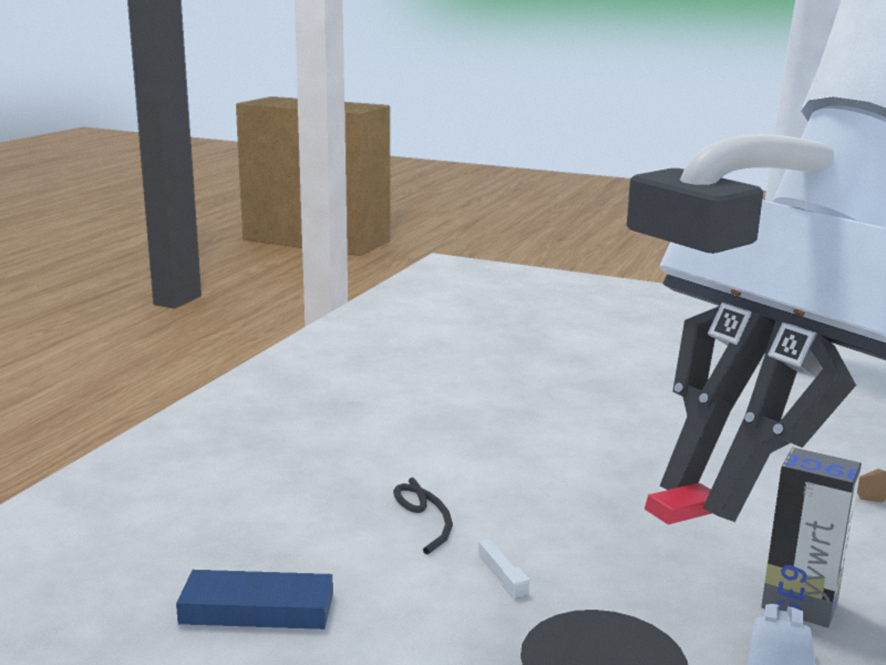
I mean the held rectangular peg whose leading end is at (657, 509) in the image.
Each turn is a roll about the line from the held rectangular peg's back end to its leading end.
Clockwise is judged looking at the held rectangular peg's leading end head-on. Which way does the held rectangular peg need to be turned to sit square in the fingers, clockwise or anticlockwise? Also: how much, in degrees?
4.3° anticlockwise
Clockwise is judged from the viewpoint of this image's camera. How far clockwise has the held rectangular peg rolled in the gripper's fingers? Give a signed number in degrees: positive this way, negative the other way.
4.3
